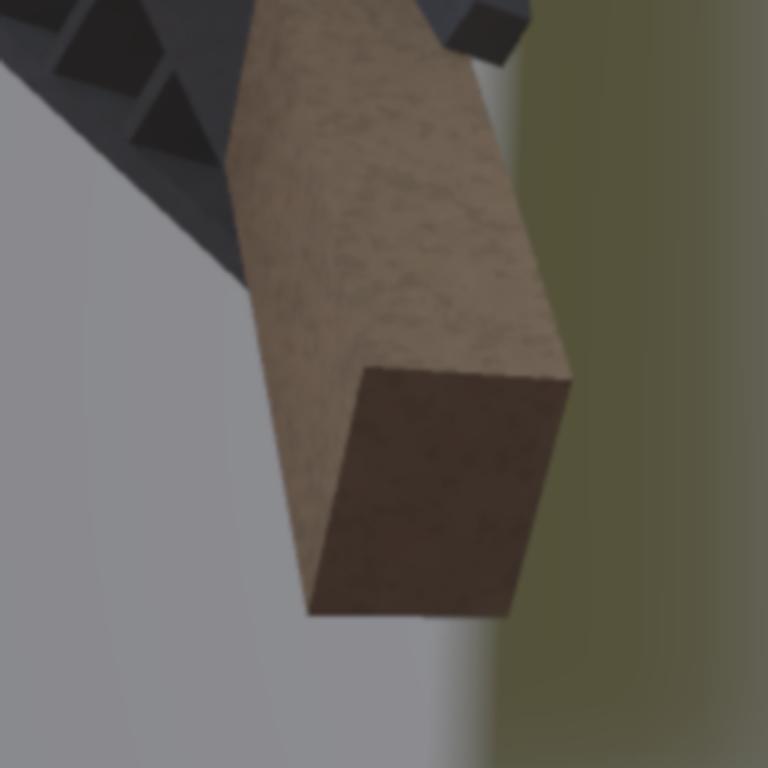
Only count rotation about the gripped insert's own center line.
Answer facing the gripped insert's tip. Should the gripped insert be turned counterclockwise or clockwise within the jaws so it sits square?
Clockwise

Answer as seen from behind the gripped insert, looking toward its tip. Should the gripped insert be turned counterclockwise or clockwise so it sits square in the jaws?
Counterclockwise

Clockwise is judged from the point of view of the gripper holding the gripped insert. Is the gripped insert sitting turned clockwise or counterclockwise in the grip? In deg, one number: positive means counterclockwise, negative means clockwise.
-17.0
